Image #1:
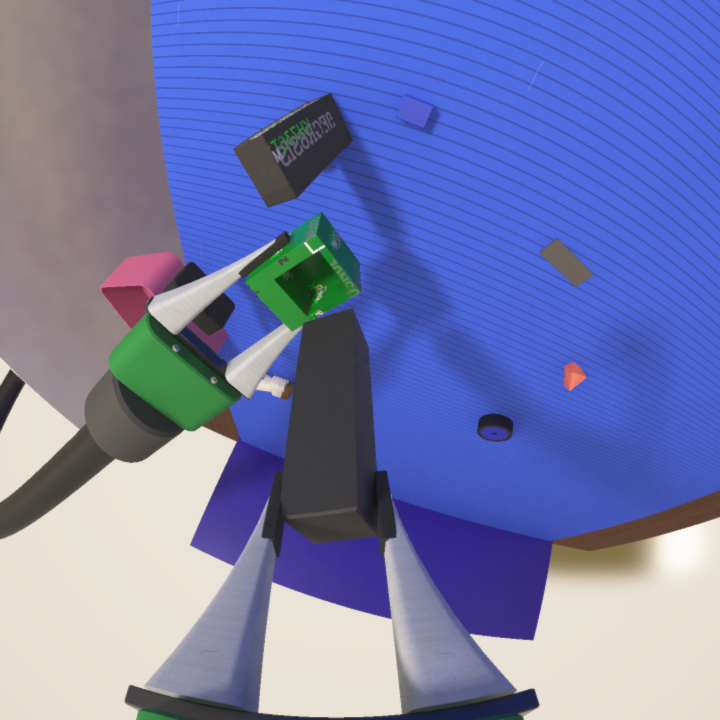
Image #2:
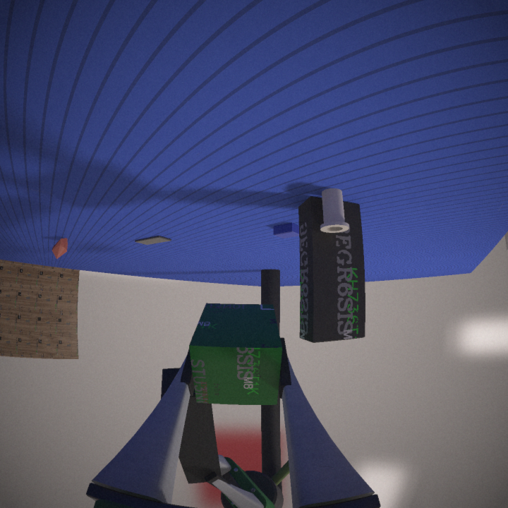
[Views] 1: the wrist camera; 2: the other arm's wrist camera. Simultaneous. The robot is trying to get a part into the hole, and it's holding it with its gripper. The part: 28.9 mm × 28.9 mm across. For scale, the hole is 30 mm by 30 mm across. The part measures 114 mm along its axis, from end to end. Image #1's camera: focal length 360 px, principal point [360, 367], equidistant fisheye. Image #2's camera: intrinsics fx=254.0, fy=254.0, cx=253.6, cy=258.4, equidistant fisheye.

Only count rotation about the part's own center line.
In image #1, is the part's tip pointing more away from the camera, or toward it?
Away
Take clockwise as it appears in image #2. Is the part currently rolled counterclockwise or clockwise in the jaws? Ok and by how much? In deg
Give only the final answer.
Clockwise, 19.5°
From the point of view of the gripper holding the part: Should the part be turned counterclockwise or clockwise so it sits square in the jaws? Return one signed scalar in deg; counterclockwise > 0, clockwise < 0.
-19.5
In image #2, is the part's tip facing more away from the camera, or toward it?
Toward
